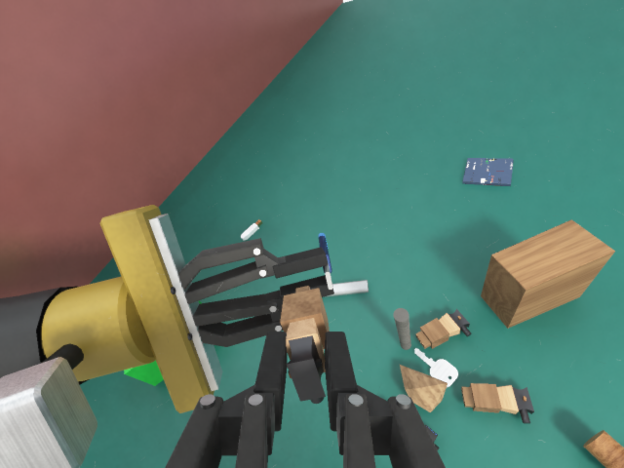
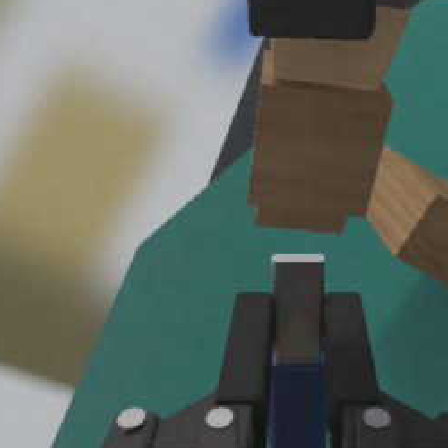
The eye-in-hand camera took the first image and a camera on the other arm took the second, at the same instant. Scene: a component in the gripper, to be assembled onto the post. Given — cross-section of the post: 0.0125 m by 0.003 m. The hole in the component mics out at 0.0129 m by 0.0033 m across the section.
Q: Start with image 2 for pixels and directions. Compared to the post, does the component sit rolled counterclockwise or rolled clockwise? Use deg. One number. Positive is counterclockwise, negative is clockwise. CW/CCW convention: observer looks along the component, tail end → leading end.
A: 1.8

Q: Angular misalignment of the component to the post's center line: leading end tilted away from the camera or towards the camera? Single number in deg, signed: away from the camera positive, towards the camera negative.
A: 1.0

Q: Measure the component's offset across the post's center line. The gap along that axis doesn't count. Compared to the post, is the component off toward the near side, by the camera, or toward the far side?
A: Toward the near side, 15 mm.

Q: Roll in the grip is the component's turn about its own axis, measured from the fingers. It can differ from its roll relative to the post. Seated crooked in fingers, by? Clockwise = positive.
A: -14.7°
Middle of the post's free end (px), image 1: (329, 280)
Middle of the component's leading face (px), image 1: (306, 299)
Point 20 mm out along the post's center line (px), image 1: (331, 294)
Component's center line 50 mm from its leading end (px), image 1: (306, 365)
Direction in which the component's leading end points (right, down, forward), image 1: [-0.01, -0.40, 0.92]
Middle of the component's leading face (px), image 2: (298, 219)
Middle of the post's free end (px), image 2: (298, 258)
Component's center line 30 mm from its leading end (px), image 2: (322, 77)
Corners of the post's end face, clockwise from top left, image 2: (272, 254), (324, 254), (324, 261), (271, 261)
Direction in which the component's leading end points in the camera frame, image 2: [-0.15, 0.92, 0.37]
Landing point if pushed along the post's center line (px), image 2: (298, 299)
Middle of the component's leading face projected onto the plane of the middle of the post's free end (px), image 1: (306, 285)

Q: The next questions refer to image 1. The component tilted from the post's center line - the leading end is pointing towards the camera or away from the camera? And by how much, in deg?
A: Towards, 8.4 degrees
